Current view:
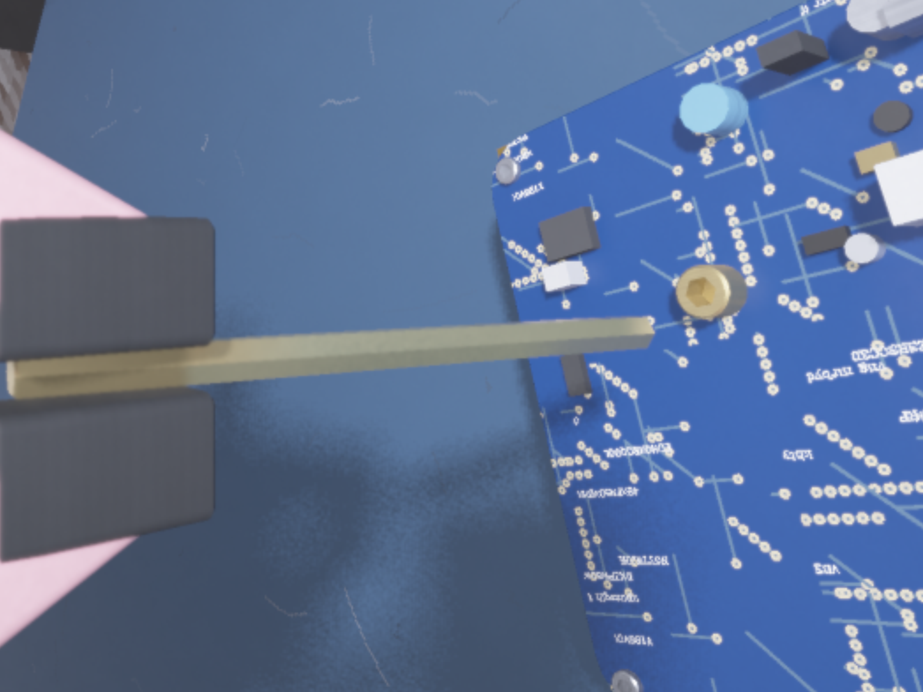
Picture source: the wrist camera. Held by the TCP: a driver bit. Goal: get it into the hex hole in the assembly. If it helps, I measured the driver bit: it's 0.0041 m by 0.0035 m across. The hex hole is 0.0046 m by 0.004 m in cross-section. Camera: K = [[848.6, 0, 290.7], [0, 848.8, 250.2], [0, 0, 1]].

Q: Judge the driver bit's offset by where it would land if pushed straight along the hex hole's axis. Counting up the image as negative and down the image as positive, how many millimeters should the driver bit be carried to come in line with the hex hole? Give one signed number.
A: -4.4 mm
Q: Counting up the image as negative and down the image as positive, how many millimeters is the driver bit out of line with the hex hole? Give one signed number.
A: +4.4 mm
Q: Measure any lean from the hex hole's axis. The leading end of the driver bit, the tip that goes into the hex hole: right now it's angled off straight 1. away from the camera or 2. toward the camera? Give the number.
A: 2
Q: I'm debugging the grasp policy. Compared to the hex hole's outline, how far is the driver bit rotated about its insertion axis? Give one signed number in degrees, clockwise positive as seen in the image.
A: 16°
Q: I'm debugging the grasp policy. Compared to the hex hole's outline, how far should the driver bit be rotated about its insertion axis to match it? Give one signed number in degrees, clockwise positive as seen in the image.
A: -16°
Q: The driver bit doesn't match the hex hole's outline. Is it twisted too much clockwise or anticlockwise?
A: clockwise
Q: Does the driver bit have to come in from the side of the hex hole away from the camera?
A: No
